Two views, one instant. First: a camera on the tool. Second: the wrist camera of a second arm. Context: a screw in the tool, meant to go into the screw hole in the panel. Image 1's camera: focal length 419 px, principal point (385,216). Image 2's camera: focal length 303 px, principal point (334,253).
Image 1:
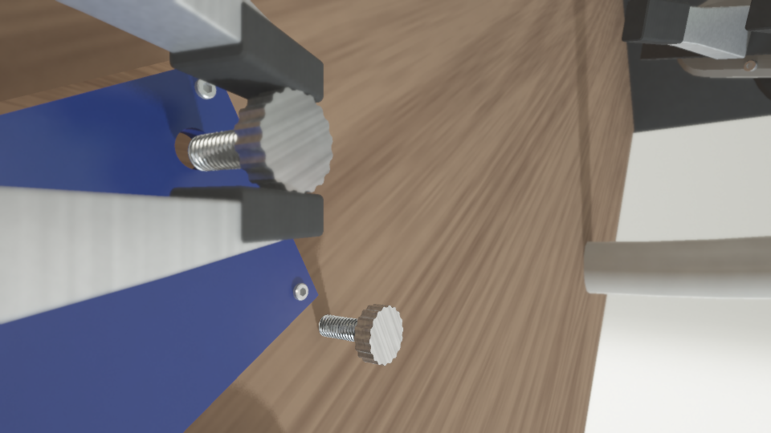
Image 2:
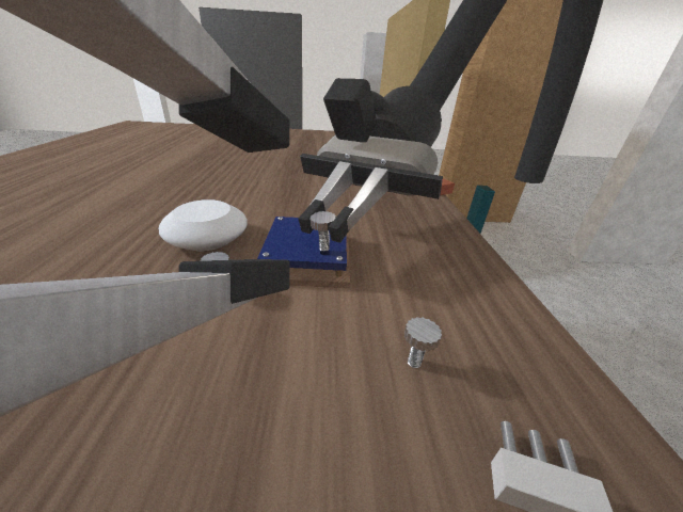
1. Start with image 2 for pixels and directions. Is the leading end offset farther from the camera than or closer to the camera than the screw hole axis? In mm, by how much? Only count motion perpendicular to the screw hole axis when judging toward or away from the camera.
farther, 0.8 mm
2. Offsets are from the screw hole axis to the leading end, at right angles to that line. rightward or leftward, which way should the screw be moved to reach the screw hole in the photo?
rightward
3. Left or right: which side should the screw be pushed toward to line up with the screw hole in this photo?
right
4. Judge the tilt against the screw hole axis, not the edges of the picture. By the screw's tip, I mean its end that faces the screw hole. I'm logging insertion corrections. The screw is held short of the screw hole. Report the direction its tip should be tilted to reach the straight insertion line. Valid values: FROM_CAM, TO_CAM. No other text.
TO_CAM
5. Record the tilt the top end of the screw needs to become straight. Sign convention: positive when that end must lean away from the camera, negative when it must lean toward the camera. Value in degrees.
3°
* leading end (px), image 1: (203,153)
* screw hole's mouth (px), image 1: (195,148)
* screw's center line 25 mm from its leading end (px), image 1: (289,143)
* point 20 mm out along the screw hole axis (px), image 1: (253,135)
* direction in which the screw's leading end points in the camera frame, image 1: [-0.86, 0.00, 0.51]
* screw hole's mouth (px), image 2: (325,252)
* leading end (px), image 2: (324,248)
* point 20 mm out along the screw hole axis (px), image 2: (326,230)
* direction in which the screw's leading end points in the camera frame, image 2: [0.02, 0.82, 0.57]
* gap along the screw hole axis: 3.2 mm
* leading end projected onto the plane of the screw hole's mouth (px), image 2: (324,251)
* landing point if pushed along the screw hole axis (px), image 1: (195,155)
